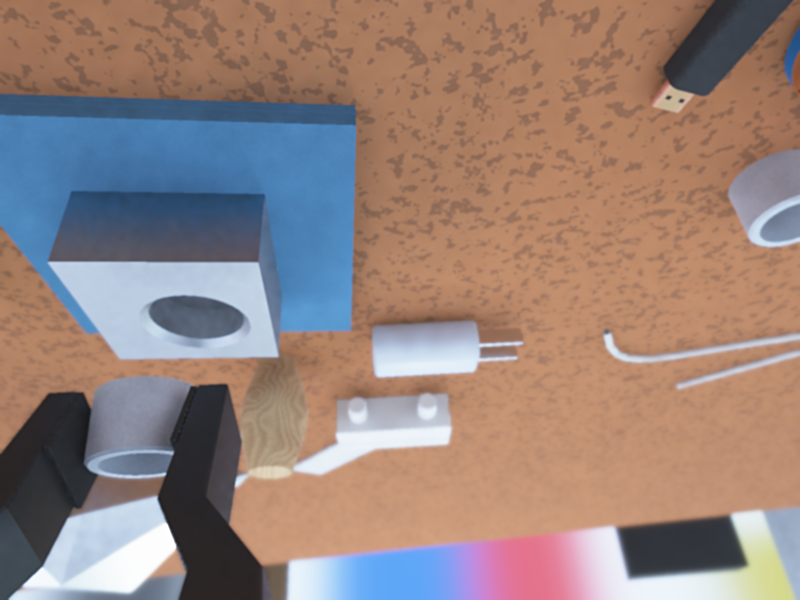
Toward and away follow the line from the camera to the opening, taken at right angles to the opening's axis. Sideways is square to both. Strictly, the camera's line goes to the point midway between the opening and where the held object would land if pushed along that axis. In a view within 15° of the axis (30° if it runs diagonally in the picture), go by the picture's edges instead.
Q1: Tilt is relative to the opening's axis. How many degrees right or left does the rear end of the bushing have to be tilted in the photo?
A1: 5° left.

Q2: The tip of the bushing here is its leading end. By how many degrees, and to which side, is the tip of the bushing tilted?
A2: 5° to the left

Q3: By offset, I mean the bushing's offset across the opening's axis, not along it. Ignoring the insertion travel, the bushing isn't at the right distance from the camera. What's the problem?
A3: It's too close to the camera.

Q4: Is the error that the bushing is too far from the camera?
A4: No

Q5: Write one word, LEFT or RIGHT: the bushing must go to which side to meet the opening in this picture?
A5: RIGHT

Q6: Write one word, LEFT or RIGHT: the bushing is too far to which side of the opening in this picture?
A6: LEFT

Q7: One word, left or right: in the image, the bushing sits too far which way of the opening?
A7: left
